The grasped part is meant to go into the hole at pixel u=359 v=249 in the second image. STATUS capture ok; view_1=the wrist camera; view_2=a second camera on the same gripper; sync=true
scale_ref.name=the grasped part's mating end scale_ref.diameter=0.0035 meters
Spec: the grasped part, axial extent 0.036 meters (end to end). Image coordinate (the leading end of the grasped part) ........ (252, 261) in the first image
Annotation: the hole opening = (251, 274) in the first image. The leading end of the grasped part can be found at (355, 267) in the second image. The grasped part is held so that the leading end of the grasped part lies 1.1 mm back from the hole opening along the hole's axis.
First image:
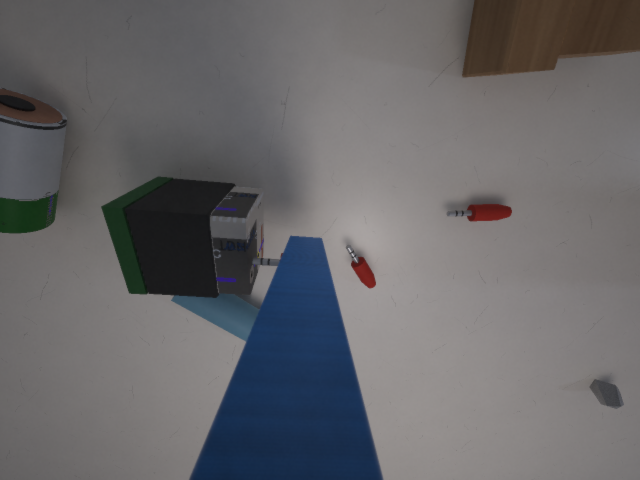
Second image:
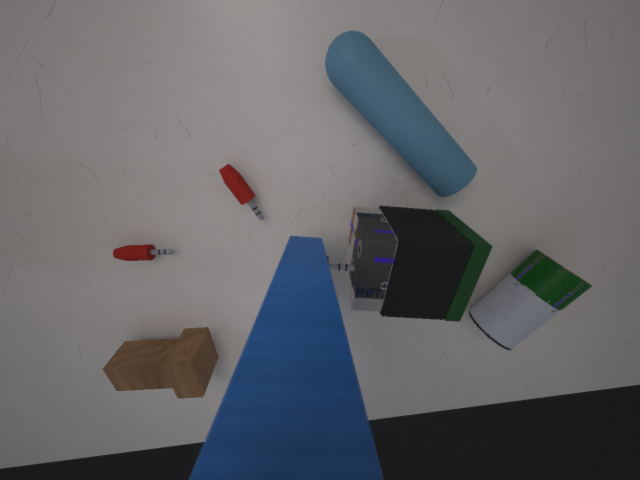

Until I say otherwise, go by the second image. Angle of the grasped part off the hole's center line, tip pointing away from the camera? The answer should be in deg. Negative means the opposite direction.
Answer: 0
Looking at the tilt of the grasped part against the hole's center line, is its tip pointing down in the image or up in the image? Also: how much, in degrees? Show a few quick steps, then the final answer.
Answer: Tip at (355, 267)
10 mm back along its center line: (335, 266)
If it were straight, that would be at (335, 266)
The difference has a component of 0.0 px up in the image
At about 2.0 px/mm, that's 0.0 / 2.0 = 0.0 mm
Its back end leans asin(0.0 / 10) = 0° that way
Answer: 0°
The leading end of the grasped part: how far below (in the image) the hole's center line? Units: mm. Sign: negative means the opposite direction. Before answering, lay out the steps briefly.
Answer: Tip at (355, 267), hole at (359, 249)
Gap along the axis ≈ 1.1 mm
Pushed straight in, it lands at (357, 267)
Its miss has a component of 19.0 px down in the image
Scale that way ≈ 2.01 px/mm
Offset = 19.0 / 2.01 = 9.5 mm
Answer: 9.5
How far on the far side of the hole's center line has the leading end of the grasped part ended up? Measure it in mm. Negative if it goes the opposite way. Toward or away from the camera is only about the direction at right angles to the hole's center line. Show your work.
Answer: The second image: tip at (355, 267), hole at (359, 249)
The first image: tip at (252, 261), hole at (251, 274)
Let g be the gap along the axis, d the offset away from the second image's camera, and s the offset downward in the second image
s ≈ 9.5 mm
In the second image it looks 1.6 mm out along the axis: 0.98 g + 0.2 d - 0.01 s = 1.6
In the first image it looks -6.4 mm across the axis (down is positive): -0.92 d - 0.39 s = -6.4
Solving: g = 1.1 mm, d = 2.9 mm
Answer: 2.9
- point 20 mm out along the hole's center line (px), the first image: (290, 276)
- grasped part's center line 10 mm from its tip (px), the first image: (272, 262)
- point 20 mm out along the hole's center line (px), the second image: (319, 246)
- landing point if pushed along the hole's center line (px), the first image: (250, 260)
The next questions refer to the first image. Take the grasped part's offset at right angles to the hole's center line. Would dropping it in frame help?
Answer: Yes
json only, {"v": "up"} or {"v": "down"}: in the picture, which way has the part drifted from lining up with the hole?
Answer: {"v": "up"}
